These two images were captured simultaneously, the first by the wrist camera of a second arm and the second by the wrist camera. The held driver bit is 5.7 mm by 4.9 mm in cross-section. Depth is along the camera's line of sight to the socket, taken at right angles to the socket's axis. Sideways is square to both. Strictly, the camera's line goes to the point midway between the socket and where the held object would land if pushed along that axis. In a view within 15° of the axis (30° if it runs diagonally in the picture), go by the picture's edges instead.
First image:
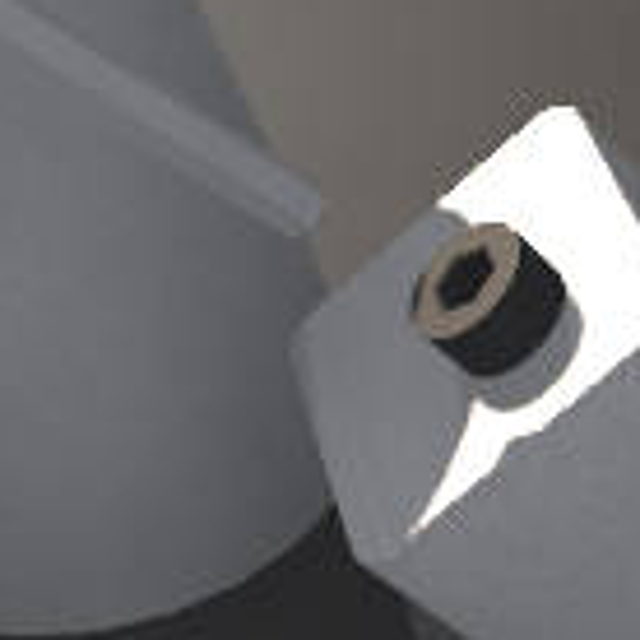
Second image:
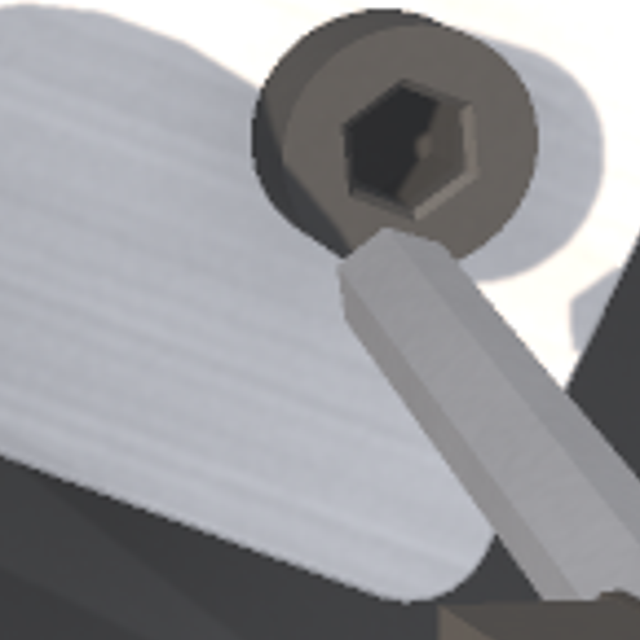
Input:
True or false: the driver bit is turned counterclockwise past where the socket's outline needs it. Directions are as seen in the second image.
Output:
True
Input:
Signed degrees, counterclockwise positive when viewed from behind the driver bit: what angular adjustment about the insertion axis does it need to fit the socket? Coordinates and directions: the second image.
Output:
-4.1
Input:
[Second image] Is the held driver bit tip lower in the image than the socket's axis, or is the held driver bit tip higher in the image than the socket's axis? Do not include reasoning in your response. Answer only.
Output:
Lower
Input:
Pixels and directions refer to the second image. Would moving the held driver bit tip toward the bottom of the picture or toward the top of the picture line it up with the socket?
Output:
Up
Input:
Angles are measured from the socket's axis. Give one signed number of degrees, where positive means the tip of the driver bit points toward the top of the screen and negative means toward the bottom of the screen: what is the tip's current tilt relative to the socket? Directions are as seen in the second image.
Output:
7.3
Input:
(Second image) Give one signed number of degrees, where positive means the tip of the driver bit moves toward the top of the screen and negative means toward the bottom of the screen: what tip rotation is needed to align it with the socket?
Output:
-7.3
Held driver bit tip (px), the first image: (309, 212)
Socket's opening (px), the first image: (464, 279)
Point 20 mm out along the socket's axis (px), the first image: (317, 152)
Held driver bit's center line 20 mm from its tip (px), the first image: (129, 101)
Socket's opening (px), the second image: (410, 150)
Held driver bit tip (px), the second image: (391, 279)
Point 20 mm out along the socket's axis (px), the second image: (531, 217)
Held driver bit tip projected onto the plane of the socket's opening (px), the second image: (315, 227)
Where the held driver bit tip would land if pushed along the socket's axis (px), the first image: (413, 299)
